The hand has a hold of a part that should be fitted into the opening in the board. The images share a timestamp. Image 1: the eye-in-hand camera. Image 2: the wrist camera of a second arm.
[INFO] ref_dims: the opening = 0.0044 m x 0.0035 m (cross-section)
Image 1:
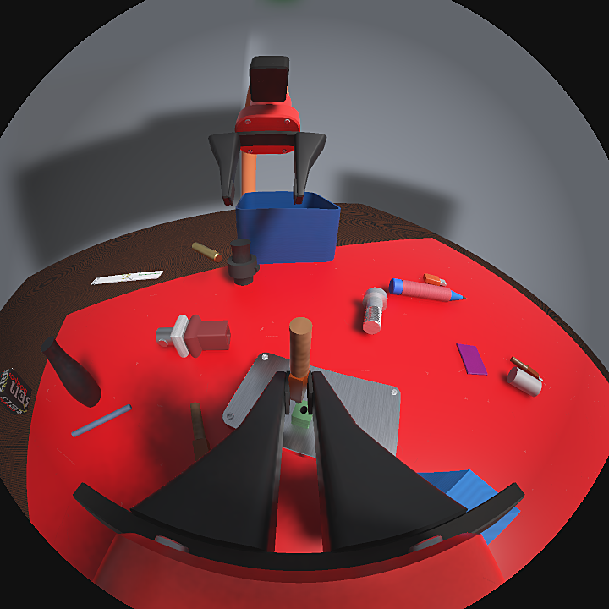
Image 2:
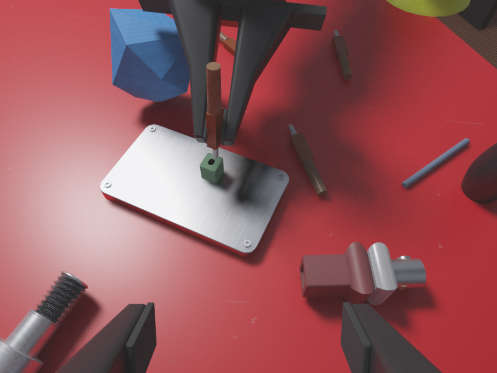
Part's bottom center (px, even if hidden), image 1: (298,401)
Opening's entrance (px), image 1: (303,409)
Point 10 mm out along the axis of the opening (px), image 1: (305,401)
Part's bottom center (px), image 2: (215,157)
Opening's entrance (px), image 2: (211,161)
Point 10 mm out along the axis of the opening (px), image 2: (210,151)
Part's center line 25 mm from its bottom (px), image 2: (214,123)
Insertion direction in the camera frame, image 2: [-0.01, 0.56, 0.83]
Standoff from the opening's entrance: 6.9 mm
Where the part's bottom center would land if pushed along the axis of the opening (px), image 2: (216,164)
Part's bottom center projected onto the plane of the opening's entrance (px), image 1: (297,406)

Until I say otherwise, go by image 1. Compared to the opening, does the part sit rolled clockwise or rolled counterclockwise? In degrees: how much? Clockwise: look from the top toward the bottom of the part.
Can't tell exactly from this view: probably between 11 degrees clockwise and 26 degrees counterclockwise. A closer look or another angle would help.

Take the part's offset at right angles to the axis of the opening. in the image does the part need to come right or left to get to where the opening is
right

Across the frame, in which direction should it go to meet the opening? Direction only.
right

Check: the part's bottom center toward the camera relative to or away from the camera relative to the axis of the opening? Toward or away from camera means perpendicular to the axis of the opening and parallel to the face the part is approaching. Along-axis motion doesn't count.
Away

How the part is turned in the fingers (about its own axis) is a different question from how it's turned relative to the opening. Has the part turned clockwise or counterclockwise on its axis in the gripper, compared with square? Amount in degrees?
Unclear from this view: somewhere between 46 degrees clockwise and 9 degrees clockwise. A closer look or another angle would help.

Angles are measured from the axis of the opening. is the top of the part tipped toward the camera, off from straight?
yes

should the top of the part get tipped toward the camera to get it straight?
no

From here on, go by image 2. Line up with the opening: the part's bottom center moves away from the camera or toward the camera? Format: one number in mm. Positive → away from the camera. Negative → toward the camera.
+2.4

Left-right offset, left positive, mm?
-2.8 mm
